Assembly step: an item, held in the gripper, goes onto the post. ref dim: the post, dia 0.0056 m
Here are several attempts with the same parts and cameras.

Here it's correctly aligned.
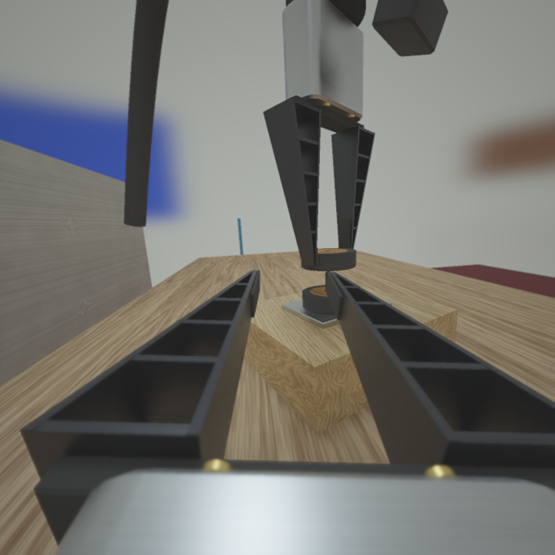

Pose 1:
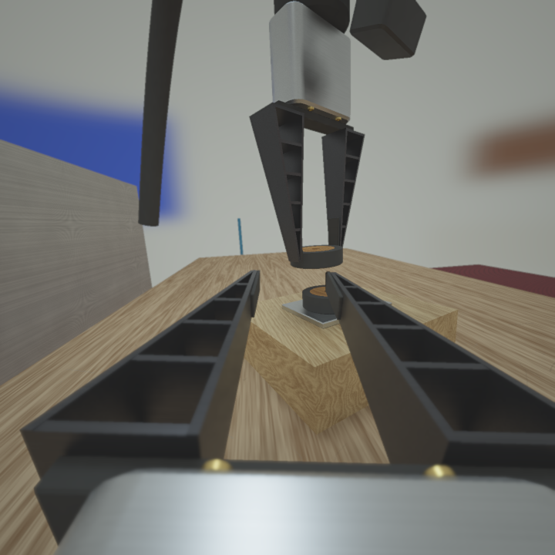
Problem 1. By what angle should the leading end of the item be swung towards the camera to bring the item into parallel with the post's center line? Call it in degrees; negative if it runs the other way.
+2
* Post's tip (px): (328, 271)
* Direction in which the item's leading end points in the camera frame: [0.07, 0.97, 0.23]
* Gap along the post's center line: 6 mm

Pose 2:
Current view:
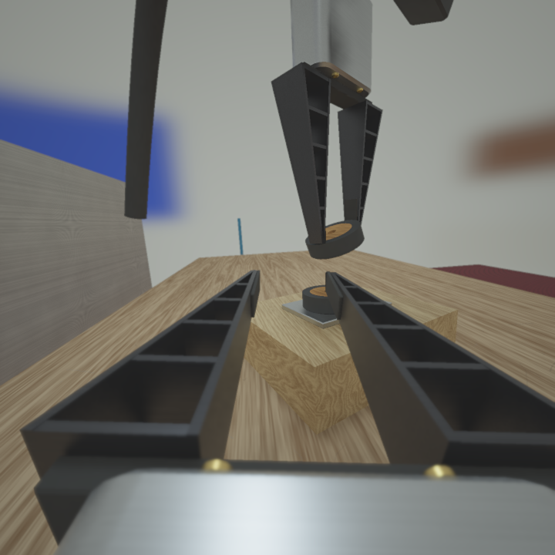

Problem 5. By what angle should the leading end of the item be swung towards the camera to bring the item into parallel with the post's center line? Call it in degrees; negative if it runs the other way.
+16
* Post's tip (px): (328, 271)
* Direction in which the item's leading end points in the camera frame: [0.37, 0.85, 0.38]
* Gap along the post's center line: 22 mm

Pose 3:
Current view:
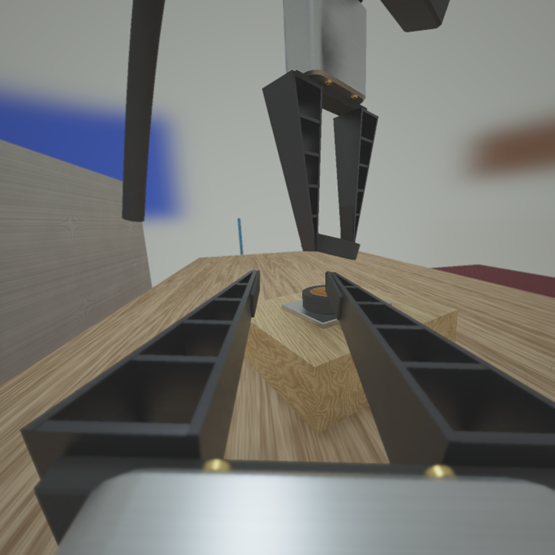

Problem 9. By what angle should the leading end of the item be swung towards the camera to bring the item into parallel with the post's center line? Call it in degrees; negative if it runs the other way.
-6
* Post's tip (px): (328, 271)
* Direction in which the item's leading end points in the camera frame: [-0.23, 0.96, 0.14]
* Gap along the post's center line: 17 mm

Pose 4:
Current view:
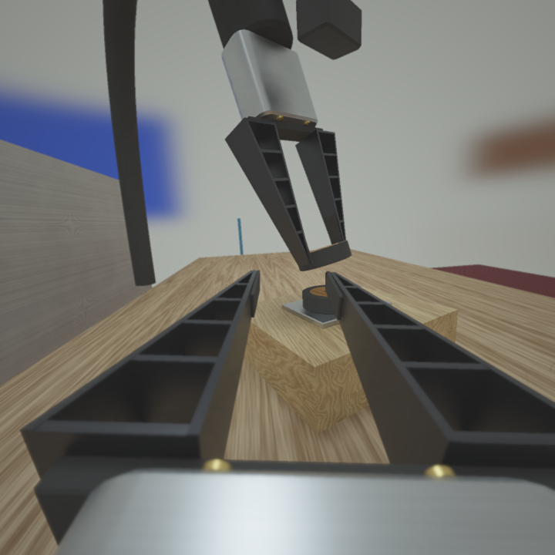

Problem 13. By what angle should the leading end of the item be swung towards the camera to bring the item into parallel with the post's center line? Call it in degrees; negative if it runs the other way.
-4
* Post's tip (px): (328, 271)
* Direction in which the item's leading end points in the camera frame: [0.31, 0.95, 0.07]
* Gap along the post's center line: 7 mm

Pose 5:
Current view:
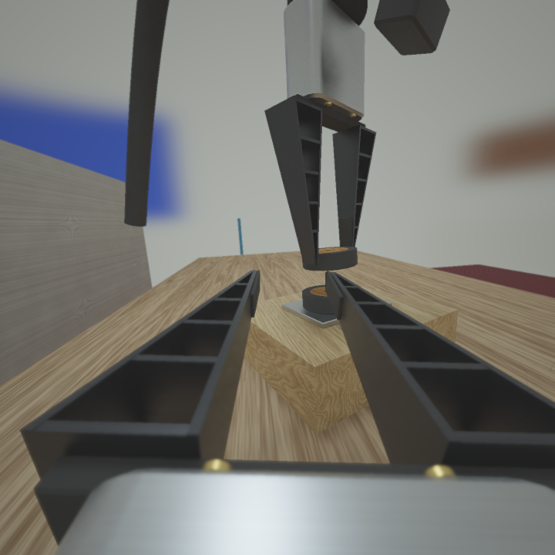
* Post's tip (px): (328, 271)
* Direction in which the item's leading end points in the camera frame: [0.11, 0.98, 0.19]
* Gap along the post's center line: 5 mm

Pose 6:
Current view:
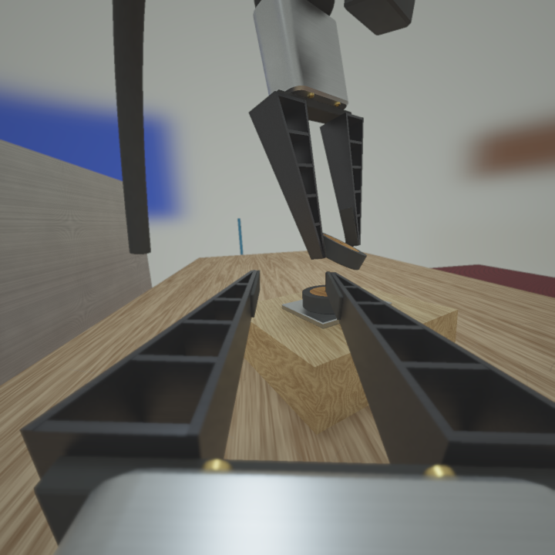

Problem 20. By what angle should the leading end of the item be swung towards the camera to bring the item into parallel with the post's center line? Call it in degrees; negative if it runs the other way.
+1
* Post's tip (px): (328, 271)
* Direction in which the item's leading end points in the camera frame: [-0.42, 0.86, 0.28]
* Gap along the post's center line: 13 mm
